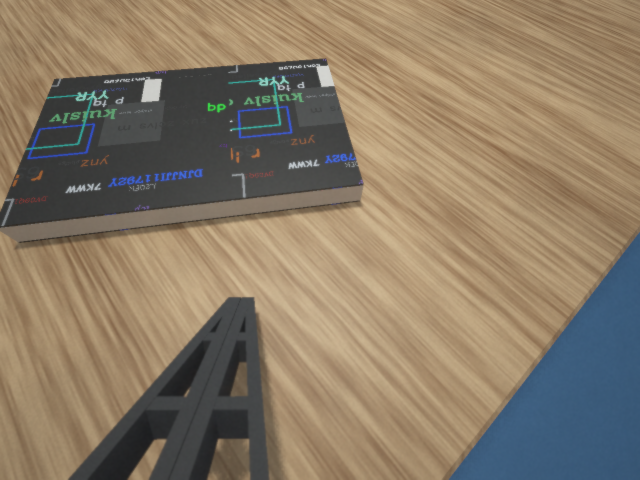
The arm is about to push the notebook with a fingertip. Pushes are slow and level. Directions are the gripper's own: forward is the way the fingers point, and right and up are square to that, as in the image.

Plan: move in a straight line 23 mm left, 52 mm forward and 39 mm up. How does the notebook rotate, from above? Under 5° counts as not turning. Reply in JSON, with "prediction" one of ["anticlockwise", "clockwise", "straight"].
{"prediction": "straight"}

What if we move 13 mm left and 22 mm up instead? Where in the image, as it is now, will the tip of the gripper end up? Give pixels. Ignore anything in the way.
(195, 248)
